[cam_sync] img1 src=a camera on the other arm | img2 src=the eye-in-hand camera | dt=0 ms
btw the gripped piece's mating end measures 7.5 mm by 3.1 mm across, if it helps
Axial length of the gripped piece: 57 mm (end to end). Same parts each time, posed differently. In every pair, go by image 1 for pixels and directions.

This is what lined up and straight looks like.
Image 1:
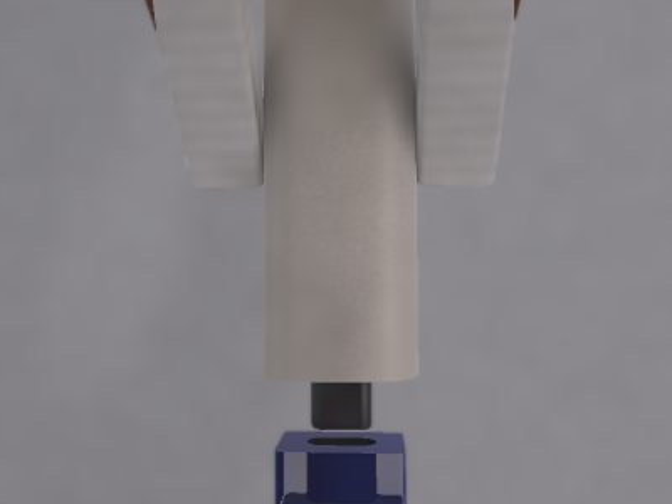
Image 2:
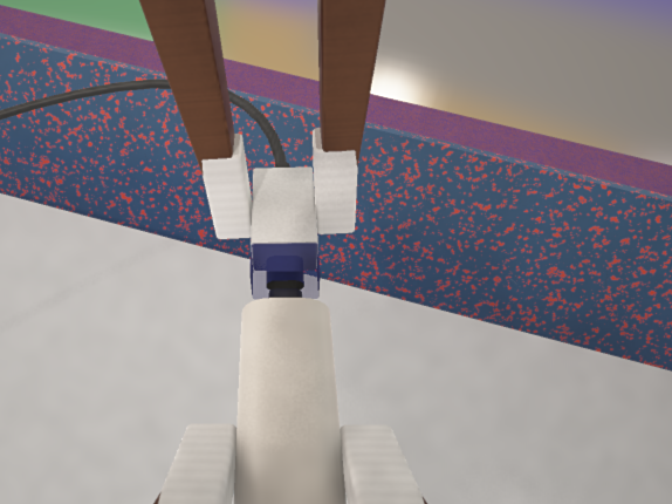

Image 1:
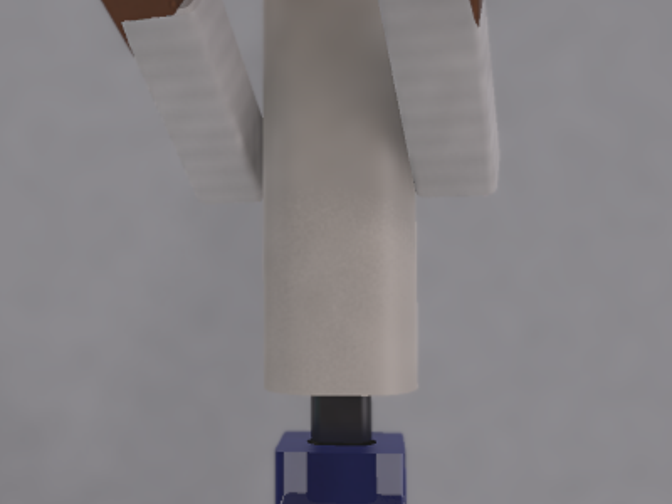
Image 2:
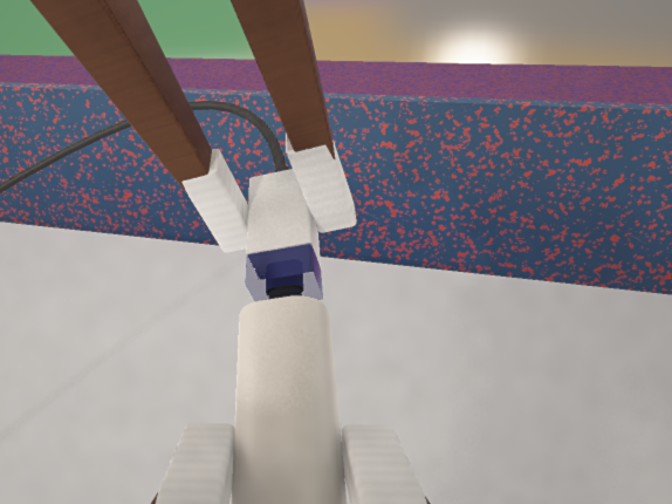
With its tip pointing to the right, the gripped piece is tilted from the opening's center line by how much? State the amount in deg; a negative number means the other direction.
0.1
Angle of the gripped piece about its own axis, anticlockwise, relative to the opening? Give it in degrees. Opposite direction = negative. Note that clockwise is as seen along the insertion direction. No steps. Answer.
0.0
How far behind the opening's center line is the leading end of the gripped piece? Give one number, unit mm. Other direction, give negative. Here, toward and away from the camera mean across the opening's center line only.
0.1
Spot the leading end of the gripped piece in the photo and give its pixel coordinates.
(341, 440)
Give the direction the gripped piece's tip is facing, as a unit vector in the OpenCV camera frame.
[0.00, 1.00, -0.04]

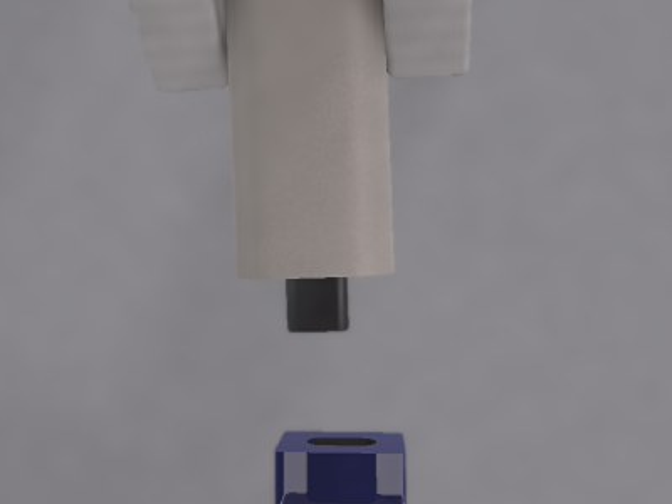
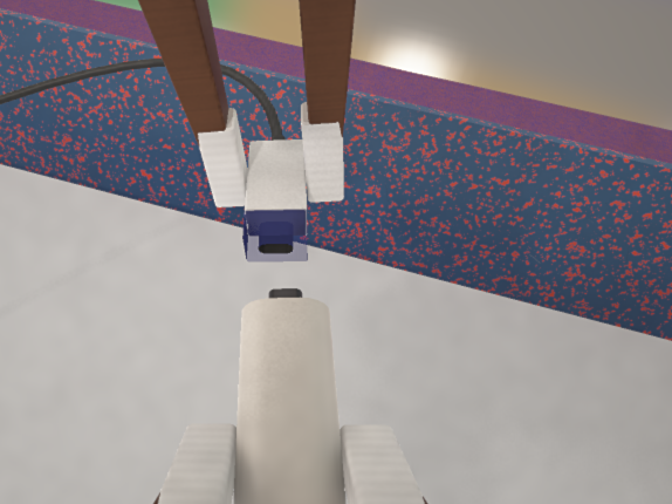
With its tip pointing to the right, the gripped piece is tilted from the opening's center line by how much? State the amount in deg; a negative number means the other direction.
1.8
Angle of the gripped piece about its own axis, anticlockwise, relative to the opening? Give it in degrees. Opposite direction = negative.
-0.1
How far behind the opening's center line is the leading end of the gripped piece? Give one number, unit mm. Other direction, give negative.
-2.6
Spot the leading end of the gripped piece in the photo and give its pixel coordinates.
(318, 330)
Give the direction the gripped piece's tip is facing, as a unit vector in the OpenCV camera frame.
[0.04, 1.00, 0.00]
